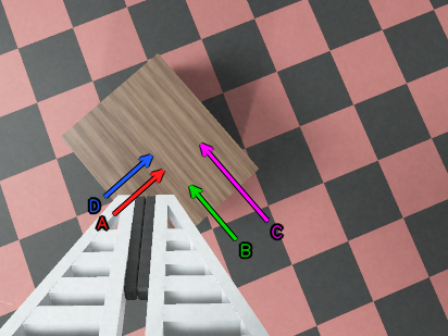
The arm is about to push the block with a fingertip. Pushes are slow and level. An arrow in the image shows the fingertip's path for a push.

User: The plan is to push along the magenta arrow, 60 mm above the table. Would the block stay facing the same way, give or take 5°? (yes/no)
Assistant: no
